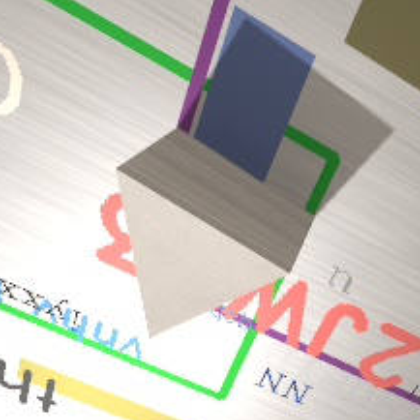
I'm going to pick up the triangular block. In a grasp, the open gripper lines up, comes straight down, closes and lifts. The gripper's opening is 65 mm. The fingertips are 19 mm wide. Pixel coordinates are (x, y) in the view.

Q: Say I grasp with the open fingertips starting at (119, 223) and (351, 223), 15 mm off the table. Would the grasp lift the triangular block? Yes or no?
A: Yes
